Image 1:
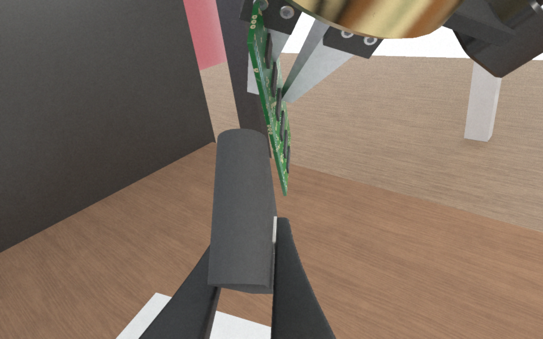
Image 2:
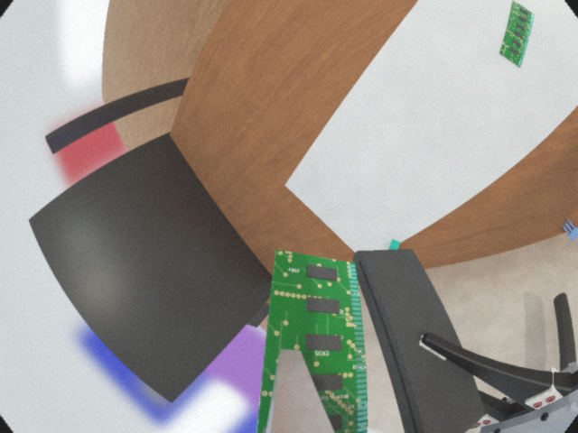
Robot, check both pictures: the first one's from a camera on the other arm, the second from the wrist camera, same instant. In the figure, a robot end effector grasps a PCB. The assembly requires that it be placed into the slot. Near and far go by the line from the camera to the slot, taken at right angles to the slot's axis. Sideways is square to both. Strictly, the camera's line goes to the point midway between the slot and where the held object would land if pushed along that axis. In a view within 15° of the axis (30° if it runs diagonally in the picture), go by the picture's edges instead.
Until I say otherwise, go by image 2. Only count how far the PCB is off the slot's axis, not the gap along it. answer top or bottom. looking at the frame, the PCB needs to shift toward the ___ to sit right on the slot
top

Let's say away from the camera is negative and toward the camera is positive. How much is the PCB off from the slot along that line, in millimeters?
+5.3 mm

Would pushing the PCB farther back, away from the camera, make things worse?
No

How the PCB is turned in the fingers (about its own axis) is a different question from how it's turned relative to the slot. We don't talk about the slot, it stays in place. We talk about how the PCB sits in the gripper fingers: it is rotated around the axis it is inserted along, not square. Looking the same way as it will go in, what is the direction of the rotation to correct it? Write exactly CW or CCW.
CCW

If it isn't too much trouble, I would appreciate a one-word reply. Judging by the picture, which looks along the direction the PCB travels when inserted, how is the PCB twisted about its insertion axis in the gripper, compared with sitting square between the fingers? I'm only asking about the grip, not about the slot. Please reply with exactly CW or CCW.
CW

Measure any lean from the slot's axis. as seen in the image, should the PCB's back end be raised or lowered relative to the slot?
it should be lowered.

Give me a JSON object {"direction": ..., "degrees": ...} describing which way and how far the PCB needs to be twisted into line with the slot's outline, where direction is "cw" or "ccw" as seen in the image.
{"direction": "ccw", "degrees": 5}

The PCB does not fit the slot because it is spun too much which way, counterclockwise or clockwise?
clockwise

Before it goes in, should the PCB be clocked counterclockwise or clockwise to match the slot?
counterclockwise
